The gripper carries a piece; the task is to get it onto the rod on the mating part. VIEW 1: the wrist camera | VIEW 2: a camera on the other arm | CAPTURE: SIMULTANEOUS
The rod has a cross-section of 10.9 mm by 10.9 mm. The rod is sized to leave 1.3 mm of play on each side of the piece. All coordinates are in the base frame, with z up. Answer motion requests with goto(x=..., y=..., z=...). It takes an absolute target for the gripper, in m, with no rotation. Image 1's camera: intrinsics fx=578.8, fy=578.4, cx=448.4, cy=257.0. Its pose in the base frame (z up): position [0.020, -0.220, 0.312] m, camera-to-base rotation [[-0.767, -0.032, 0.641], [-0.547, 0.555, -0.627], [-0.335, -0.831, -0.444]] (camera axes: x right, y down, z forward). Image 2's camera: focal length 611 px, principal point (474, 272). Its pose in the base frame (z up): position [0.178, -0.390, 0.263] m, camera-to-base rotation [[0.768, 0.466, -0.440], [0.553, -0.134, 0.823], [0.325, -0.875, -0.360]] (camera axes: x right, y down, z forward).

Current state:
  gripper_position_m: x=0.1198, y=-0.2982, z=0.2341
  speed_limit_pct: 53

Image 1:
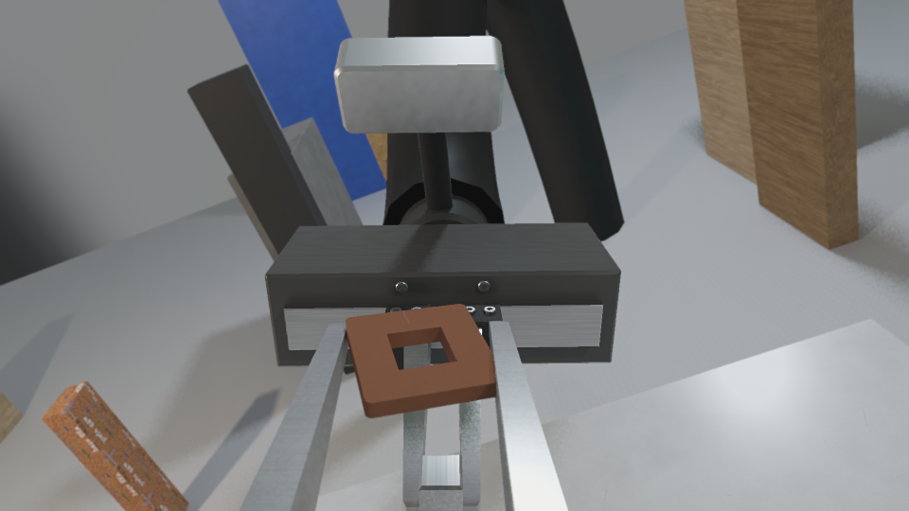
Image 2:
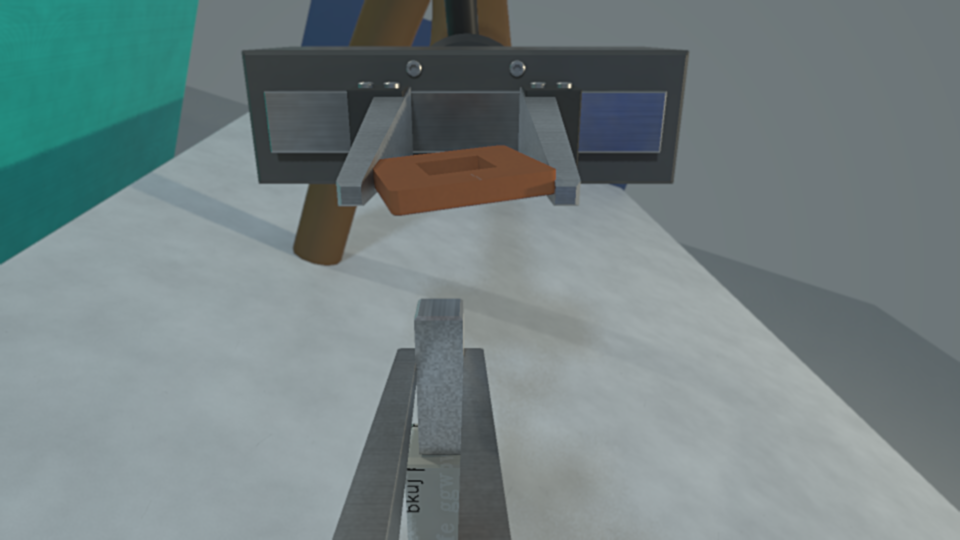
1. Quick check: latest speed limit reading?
53%
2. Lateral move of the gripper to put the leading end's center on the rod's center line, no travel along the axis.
goto(x=0.1129, y=-0.2955, z=0.2326)
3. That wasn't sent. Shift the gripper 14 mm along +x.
goto(x=0.1338, y=-0.2982, z=0.2341)
